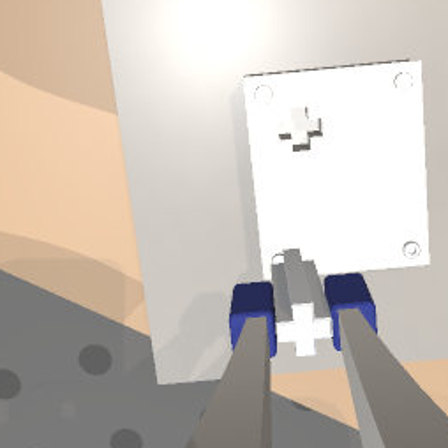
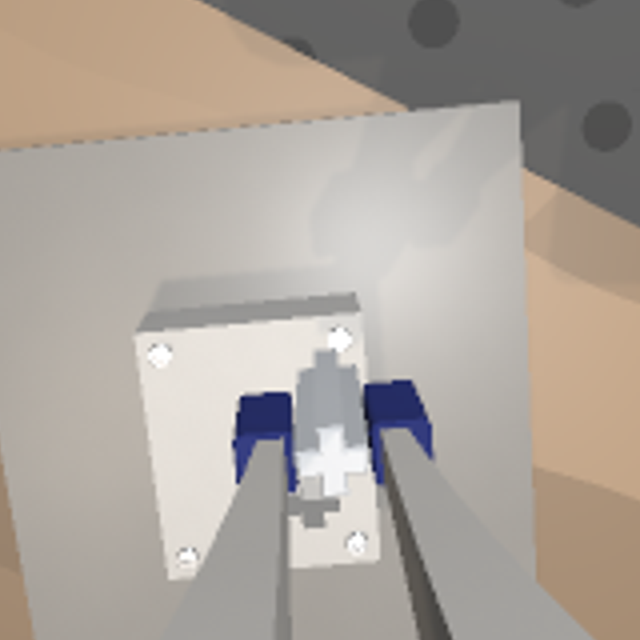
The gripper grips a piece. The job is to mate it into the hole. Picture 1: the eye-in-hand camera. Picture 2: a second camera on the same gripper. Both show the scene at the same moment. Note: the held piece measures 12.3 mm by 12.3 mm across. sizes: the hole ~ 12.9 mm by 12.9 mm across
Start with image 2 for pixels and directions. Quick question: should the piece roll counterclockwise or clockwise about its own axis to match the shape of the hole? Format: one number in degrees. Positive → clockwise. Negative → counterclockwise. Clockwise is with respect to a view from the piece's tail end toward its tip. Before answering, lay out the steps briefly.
Across its tip, its midline runs from (301, 379) to (354, 374)
Matched to the hole, that would run from (301, 379) to (354, 374)
So it's rolled about 0°
Final answer: 0

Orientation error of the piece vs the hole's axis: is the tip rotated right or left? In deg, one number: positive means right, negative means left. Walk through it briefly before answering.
Tip at (327, 376)
30 mm back along its center line: (330, 426)
If it were straight, that would be at (334, 425)
The difference has a component of 4.3 px left
At about 5.53 px/mm, that's 4.3 / 5.53 = 0.8 mm
Its tail end leans asin(0.8 / 30) = 2° that way, so its tip points right
Final answer: 2

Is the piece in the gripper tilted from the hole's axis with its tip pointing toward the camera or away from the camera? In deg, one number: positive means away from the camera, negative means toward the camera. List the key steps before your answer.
Tip at (327, 376)
30 mm back along its center line: (330, 426)
If it were straight, that would be at (334, 425)
The difference has a component of 0.4 px away from the camera
At about 5.22 px/mm, that's 0.4 / 5.22 = 0.1 mm
Its tail end leans asin(0.1 / 30) = 0° that way
Final answer: 0

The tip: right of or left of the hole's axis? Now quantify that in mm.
6.1 mm right

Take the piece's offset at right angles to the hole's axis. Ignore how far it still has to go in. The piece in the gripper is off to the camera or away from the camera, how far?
To the camera, 37.1 mm.

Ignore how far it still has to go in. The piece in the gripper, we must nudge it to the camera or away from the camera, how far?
Away from the camera, 37.1 mm.
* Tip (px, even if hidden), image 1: (292, 269)
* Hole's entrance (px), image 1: (300, 129)
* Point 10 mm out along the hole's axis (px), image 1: (301, 133)
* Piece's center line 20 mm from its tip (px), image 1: (297, 291)
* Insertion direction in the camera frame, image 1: [-0.01, -0.26, 0.97]
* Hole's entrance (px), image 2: (312, 503)
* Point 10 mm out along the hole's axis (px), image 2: (313, 521)
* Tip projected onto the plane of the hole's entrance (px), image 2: (324, 352)
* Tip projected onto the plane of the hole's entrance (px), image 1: (290, 251)
